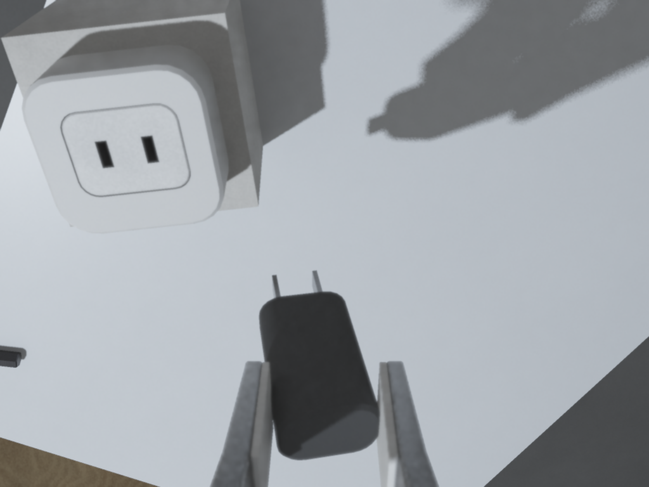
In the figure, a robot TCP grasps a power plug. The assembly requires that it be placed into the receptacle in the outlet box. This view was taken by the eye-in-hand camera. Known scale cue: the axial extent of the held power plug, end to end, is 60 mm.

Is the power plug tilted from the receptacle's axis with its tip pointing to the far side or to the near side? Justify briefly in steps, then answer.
Tip at [294, 279]
50 mm back along its center line: [322, 404]
If it were straight, that would be at [296, 397]
The difference has a component of 5.3 px to the far side
At about 2.93 px/mm, that's 5.3 / 2.93 = 1.8 mm
Its rear end leans asin(1.8 / 50) = 2° that way, so its tip points to the near side
Answer: near side
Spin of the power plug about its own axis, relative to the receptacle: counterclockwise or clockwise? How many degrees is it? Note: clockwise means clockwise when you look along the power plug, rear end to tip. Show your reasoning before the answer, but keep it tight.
Across its tip, its midline runs from [272, 282] to [316, 277]
Matched to the receptacle, that would run from [272, 283] to [316, 275]
So it's rolled about 5° clockwise
Answer: clockwise, 5 degrees
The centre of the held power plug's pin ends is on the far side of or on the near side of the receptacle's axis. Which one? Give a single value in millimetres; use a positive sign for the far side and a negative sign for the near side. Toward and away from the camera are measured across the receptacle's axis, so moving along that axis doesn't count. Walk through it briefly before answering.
Tip at [294, 279], receptacle at [127, 152]
Gap along the axis ≈ 1.2 mm
Pushed straight in, it lands at [294, 277]
Its miss has a component of 92.1 px to the far side
Scale that way ≈ 2.89 px/mm
Offset = 92.1 / 2.89 = 31.9 mm
Answer: 31.9
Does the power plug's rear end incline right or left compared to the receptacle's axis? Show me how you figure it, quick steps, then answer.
Tip at [294, 279]
50 mm back along its center line: [322, 404]
If it were straight, that would be at [296, 397]
The difference has a component of 28.3 px right
At about 3.91 px/mm, that's 28.3 / 3.91 = 7.2 mm
Its rear end leans asin(7.2 / 50) = 8° that way, so its tip points left
Answer: right
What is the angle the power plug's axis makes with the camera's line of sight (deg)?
40 degrees
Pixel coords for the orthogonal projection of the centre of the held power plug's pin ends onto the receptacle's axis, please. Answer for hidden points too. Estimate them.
[126, 153]
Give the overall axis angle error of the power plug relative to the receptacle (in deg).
9 degrees
